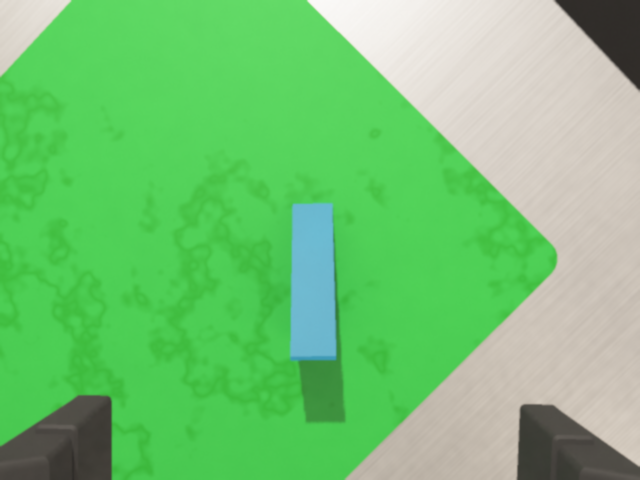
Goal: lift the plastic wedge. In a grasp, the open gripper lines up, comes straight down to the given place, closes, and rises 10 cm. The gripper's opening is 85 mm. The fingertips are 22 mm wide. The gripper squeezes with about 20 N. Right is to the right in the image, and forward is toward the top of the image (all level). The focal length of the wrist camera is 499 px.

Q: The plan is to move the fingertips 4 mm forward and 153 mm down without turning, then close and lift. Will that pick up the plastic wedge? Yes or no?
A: No

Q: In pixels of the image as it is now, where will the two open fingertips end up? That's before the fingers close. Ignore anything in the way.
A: (236, 303) and (400, 306)

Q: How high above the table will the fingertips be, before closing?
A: 43 mm
